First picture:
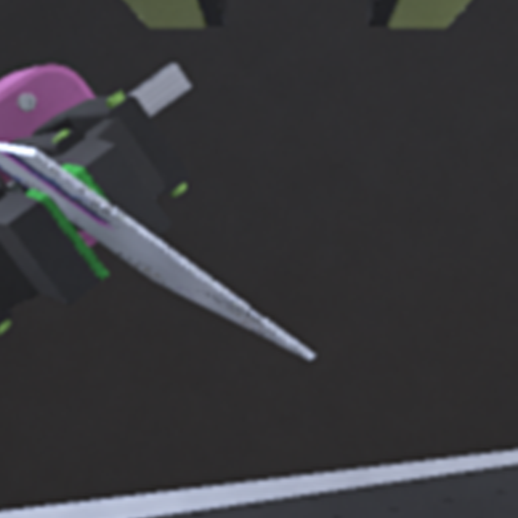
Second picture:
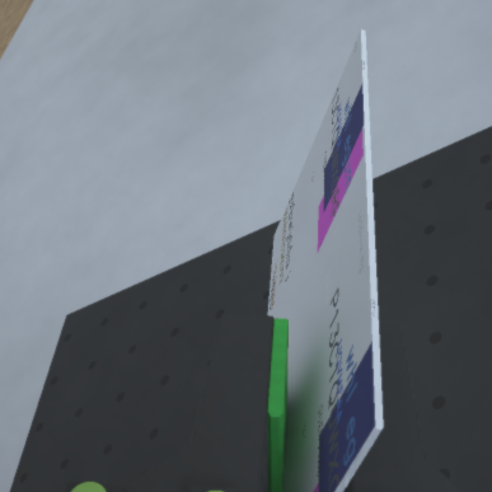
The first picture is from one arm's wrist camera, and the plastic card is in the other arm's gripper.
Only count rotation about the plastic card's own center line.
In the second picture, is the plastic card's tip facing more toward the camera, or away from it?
Away

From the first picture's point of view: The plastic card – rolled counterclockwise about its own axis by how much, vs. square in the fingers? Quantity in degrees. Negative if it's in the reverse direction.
17

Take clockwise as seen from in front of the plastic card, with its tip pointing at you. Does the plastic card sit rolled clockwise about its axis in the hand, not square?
No

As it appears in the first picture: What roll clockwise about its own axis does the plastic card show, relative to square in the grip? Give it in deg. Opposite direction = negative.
-17

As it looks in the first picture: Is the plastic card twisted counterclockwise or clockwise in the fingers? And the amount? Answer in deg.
Counterclockwise, 17 degrees
